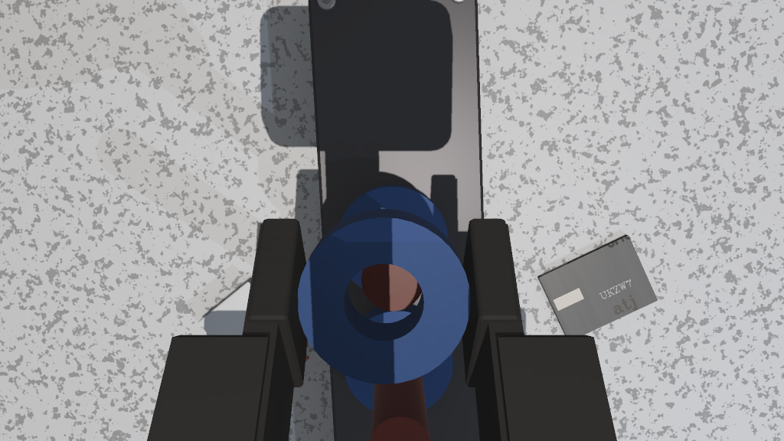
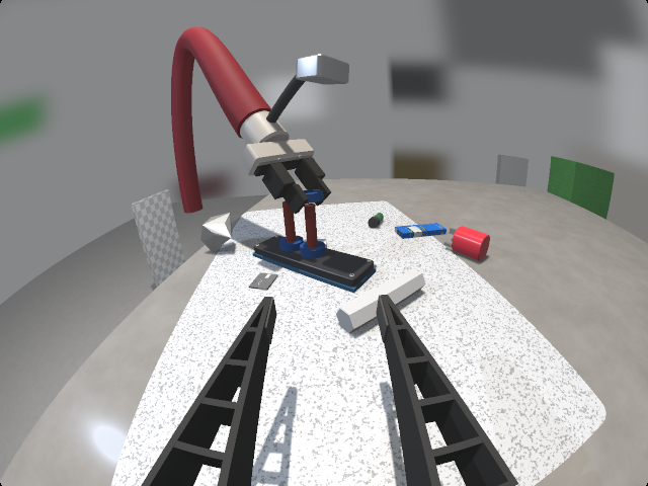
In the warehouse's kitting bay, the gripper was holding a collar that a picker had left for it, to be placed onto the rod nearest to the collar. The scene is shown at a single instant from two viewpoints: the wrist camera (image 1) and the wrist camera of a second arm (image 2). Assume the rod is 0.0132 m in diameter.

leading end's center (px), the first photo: (384, 287)
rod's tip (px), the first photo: (392, 280)
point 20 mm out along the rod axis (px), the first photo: (392, 304)
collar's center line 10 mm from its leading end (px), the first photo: (383, 302)
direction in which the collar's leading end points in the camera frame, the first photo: [0.01, -0.18, 0.98]
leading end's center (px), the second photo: (309, 200)
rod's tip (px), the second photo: (309, 205)
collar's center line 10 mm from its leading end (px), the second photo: (308, 192)
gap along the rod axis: 5.1 mm
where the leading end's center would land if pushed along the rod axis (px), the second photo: (310, 204)
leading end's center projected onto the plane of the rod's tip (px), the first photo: (385, 282)
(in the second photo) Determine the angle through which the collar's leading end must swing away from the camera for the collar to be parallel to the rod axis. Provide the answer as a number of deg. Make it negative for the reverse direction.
3
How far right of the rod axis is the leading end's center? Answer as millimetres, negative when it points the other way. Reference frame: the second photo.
0.8
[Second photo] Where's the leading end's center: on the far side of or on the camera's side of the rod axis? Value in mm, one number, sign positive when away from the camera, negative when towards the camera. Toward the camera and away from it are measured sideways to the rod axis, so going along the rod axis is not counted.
1.4
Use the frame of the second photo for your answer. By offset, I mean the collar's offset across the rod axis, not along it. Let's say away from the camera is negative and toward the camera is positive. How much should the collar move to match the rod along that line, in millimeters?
+1.4 mm
